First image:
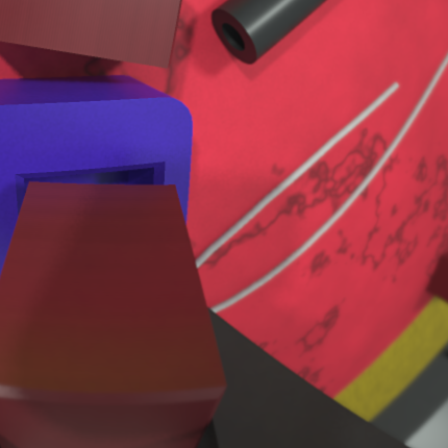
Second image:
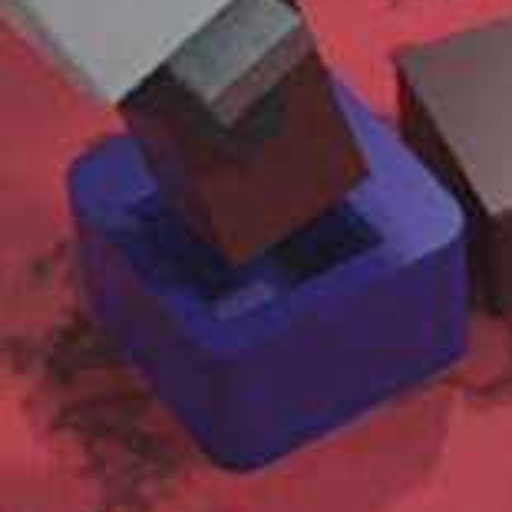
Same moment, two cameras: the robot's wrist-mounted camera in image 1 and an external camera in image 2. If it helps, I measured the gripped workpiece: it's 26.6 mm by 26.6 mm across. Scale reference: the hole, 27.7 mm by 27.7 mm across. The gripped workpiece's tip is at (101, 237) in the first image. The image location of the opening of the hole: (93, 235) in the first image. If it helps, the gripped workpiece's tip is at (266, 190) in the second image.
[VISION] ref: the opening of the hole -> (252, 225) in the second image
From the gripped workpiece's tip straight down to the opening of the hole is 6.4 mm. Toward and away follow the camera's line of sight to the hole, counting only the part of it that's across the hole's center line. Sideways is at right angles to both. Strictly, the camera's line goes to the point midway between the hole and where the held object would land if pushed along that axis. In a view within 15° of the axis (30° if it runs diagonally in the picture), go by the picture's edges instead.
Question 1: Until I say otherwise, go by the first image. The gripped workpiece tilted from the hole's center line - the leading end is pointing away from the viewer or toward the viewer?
toward
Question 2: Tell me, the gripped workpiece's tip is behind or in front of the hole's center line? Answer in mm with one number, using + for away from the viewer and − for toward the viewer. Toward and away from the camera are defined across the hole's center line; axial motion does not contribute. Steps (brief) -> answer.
The first image: leading end at (101, 237), hole at (93, 235)
The second image: leading end at (266, 190), hole at (252, 225)
Let g be the gap along the axis, d the offset away from the first image's camera, and s the offset to the right in the first image
s ≈ 1.2 mm
In the first image it looks 1.0 mm out along the axis: 0.54 g + 0.84 d - 0.01 s = 1.0
In the second image it looks 5.3 mm out along the axis: 0.67 g - 0.54 d - 0.51 s = 5.3
Solving: g = 6.5 mm, d = -2.9 mm
=> -2.9
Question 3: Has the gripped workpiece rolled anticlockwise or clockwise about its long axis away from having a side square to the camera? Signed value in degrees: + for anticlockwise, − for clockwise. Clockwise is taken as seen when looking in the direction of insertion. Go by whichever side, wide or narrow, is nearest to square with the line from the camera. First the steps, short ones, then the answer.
Across its leading end, its midline runs from (39, 234) to (163, 237)
Square to the camera, that would run from (39, 234) to (163, 237)
So it's rolled about 0°
=> 0
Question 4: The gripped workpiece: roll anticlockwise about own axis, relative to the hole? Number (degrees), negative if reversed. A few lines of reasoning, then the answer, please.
Across its leading end, its midline runs from (39, 234) to (163, 237)
Matched to the hole, that would run from (39, 234) to (163, 237)
So it's rolled about 0°
=> 0
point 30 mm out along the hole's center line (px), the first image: (137, 325)
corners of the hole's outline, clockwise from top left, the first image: (24, 181), (157, 170), (151, 275), (33, 291)
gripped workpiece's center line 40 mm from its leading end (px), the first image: (97, 421)
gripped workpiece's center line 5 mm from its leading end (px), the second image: (256, 168)
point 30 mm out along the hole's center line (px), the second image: (236, 97)
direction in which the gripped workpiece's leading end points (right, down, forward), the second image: [0.30, 0.75, 0.59]
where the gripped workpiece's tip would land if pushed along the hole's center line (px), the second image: (270, 217)
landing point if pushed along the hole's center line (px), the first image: (93, 222)
